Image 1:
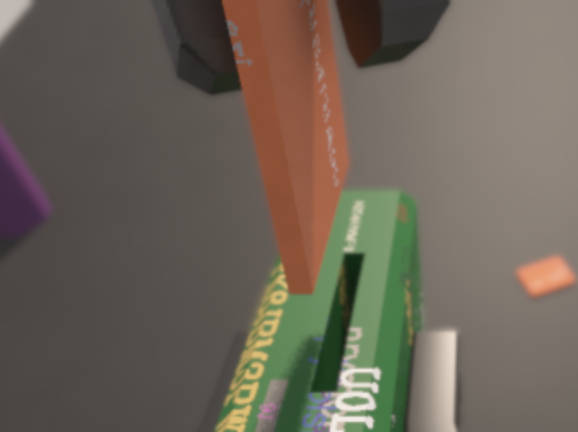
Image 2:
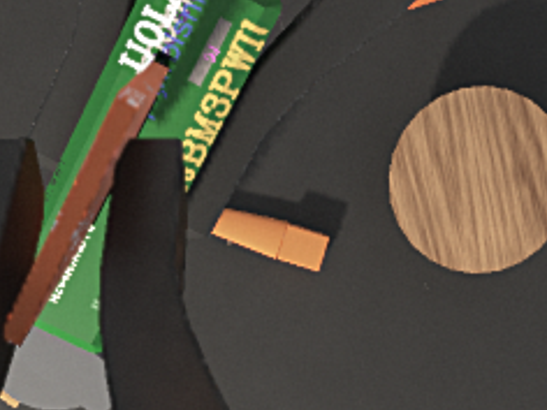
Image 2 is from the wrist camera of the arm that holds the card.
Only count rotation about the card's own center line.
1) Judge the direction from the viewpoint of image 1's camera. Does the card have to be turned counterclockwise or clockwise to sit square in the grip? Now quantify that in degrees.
Counterclockwise, 28°
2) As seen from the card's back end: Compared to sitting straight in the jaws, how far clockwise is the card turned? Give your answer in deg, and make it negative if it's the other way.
28
